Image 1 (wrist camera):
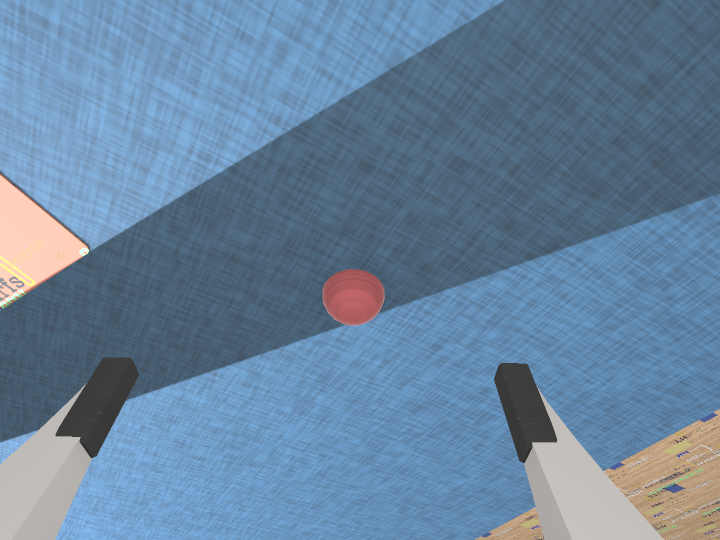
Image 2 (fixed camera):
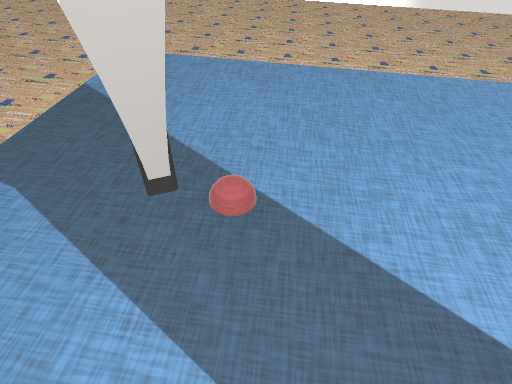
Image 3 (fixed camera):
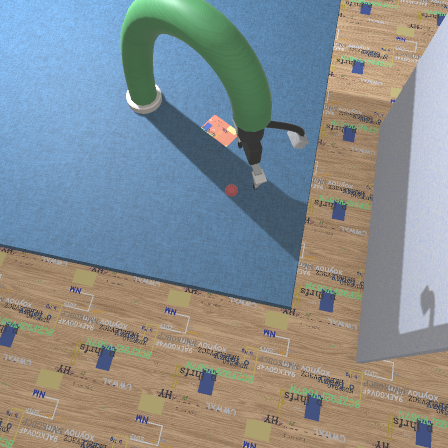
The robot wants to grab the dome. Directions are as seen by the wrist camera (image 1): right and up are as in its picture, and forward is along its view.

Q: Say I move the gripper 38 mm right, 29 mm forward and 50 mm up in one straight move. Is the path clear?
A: Yes.
